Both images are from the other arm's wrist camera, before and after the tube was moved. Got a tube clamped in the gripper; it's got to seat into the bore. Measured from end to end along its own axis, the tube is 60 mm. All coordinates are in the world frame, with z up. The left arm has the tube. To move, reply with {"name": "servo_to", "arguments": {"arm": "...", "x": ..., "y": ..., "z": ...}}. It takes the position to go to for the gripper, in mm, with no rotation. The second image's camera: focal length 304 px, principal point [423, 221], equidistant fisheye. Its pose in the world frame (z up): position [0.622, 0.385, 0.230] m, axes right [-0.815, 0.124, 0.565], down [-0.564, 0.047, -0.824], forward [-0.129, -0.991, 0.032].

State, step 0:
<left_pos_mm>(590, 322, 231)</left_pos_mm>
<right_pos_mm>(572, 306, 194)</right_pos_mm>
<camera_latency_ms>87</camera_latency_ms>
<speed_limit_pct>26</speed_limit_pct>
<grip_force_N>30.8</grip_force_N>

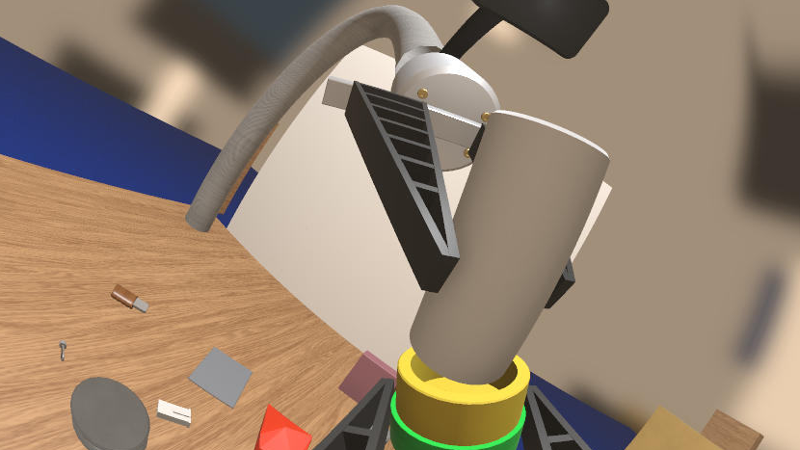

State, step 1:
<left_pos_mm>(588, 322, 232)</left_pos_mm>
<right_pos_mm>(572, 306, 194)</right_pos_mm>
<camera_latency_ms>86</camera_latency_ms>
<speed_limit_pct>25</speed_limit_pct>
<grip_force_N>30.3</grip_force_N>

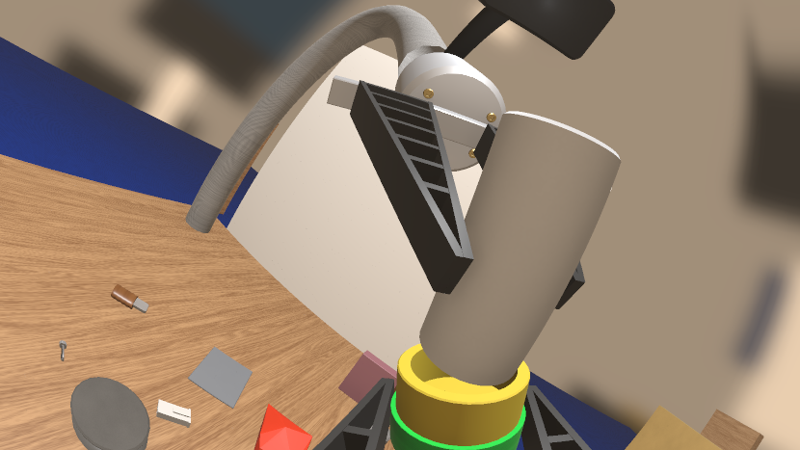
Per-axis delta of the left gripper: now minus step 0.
(-2, 0, 1)
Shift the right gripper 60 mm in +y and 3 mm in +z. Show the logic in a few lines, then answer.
Now at (572, 306, 194)
Move by (0, 60, 3)
x: 572 + 0 = 572
y: 306 + 60 = 366
z: 194 + 3 = 197
Final answer: {"name": "servo_to", "arguments": {"arm": "right", "x": 572, "y": 366, "z": 197}}
